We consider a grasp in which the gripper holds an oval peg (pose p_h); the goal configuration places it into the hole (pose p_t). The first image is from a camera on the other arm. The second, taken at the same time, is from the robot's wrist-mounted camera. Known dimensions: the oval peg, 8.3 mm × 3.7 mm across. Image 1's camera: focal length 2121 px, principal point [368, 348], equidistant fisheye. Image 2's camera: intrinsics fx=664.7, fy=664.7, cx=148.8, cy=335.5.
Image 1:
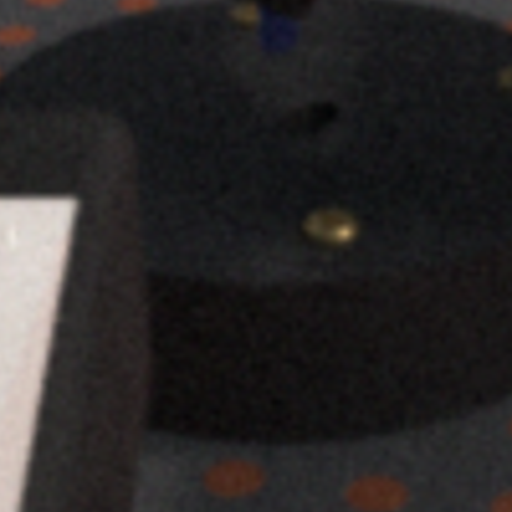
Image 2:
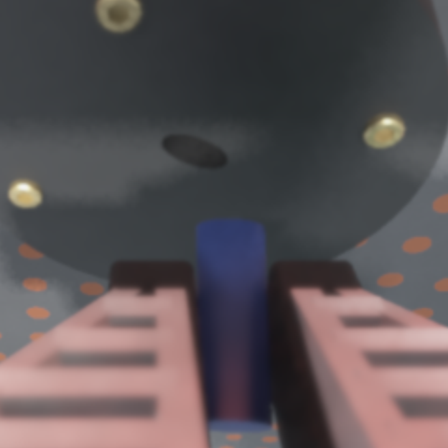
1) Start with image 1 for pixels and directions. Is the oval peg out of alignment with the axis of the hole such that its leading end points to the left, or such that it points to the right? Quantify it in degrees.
2° right
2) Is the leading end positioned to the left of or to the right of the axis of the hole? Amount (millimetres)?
2.3 mm left
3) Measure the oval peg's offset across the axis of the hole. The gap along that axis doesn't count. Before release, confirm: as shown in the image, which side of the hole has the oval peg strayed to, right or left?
Left
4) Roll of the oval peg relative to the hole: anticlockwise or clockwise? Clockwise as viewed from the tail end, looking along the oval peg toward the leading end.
Anticlockwise
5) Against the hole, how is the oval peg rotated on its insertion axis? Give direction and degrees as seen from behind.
Anticlockwise 26°
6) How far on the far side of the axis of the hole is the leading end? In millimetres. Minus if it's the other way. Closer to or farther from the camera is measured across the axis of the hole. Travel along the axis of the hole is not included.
-4.2
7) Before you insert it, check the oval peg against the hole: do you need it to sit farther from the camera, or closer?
Farther
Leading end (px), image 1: [279, 36]
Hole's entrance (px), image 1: [305, 120]
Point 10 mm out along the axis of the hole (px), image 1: [304, 25]
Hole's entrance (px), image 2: [195, 151]
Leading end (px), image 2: [230, 227]
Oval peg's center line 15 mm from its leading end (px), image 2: [232, 336]
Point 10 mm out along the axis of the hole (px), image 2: [195, 213]
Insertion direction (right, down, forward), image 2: [0.03, -0.88, 0.48]
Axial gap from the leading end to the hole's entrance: 10.7 mm
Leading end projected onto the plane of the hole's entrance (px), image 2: [228, 162]
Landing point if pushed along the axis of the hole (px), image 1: [281, 140]
